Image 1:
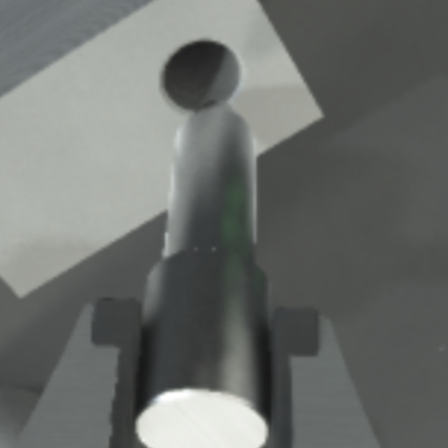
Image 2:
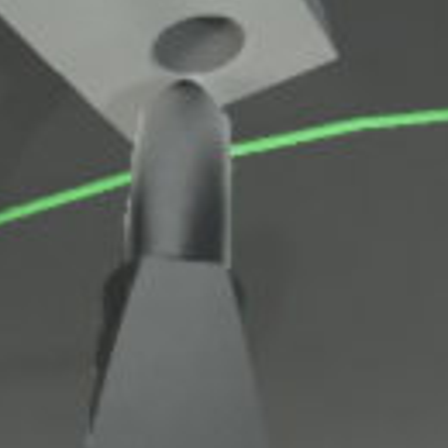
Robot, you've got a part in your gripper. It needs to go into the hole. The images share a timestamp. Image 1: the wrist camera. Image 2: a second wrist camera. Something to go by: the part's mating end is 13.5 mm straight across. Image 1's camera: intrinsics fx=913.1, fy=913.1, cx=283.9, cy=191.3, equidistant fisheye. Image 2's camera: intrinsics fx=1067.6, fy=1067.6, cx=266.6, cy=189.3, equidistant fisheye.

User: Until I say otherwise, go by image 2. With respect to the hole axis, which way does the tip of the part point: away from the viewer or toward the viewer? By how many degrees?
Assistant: Away, 16 deg
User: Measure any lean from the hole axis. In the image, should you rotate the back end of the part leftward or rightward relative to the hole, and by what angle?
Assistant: Rightward, 9°
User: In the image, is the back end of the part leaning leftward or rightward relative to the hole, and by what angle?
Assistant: Leftward, 9°
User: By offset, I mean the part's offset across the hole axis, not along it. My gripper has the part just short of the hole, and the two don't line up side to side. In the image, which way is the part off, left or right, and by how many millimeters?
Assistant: Left, 4 mm
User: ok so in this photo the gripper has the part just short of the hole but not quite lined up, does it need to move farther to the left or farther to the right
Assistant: farther to the right
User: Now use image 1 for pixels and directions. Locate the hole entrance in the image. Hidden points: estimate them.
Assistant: [202, 78]
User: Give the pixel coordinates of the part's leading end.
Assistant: [217, 112]
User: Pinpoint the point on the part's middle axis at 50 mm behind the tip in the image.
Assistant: [205, 348]
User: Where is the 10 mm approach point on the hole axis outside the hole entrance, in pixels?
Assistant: [213, 102]
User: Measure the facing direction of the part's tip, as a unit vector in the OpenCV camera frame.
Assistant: [-0.02, -0.70, 0.72]
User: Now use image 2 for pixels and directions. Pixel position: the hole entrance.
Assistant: [200, 49]
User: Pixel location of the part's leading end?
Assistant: [185, 94]
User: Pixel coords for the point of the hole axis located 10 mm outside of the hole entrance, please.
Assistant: [212, 102]
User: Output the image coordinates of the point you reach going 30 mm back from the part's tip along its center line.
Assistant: [177, 243]
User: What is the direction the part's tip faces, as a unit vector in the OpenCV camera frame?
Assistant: [-0.02, -0.70, 0.72]
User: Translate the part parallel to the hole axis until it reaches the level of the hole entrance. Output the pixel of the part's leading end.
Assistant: [178, 57]
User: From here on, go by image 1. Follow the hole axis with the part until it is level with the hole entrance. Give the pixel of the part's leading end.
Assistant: [209, 94]
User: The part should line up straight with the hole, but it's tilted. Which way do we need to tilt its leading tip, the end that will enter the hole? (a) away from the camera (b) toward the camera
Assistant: a
